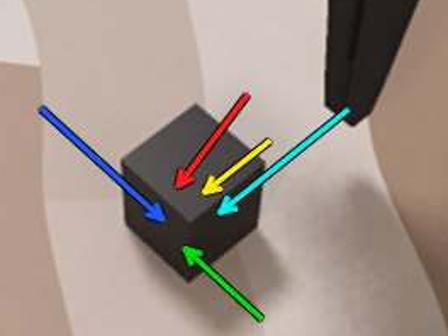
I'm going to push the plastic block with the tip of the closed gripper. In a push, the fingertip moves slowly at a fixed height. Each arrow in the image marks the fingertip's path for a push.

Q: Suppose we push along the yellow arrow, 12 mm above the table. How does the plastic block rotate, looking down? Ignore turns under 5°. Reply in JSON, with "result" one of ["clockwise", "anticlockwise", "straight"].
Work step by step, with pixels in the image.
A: The push goes from (268, 141) to (205, 191).
In the image, it goes mostly left.
The center of mass is at (192, 194). Projected to the push's height, it's at (191, 203).
The push's line passes through the center of mass.
Pushing left, through the center of mass, slides it with almost no turn.
Answer: {"result": "straight"}
